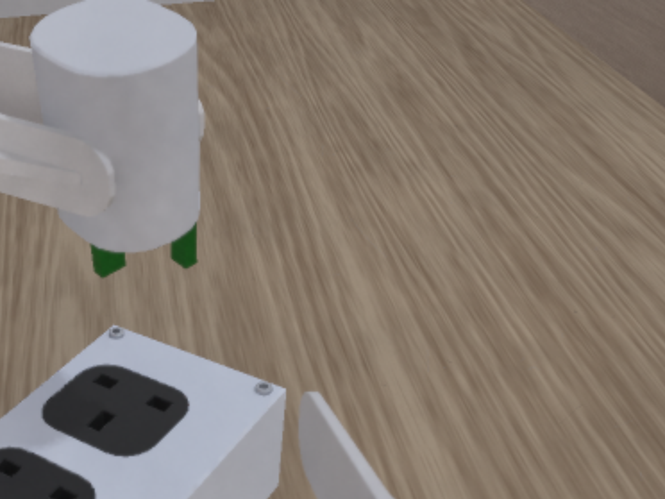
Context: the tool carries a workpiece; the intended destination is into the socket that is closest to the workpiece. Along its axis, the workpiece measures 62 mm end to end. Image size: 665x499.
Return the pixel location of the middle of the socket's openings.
(115,407)
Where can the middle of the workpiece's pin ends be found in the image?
(132,258)
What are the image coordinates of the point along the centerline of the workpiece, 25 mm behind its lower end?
(124,179)
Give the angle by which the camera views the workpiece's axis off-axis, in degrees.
52.7
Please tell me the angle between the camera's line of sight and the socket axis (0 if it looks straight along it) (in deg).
50.1
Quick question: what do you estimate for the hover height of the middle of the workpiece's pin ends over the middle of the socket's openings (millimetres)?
58.6
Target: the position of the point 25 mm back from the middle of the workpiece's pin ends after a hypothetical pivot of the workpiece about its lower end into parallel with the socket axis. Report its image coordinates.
(127,173)
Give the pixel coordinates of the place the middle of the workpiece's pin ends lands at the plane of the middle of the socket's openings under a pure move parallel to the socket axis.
(141,418)
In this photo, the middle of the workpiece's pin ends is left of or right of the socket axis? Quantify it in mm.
8.3 mm right
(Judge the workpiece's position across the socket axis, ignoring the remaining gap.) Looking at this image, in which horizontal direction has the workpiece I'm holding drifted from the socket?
To the right.
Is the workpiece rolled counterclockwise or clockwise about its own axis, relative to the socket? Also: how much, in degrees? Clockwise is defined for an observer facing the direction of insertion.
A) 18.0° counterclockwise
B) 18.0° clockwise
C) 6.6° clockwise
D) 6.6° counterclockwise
B
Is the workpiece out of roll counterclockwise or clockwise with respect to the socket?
Clockwise
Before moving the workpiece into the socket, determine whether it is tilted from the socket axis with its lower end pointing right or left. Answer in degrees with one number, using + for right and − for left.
1.7
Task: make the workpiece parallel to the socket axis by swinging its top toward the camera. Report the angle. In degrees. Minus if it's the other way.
-7.0
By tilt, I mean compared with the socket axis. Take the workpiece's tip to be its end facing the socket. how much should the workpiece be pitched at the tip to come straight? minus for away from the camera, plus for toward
+7.0°
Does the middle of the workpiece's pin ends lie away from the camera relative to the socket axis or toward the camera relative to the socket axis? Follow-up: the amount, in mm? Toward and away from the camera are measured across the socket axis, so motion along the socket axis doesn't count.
6.6 mm toward
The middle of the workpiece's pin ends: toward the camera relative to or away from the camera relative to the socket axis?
Toward
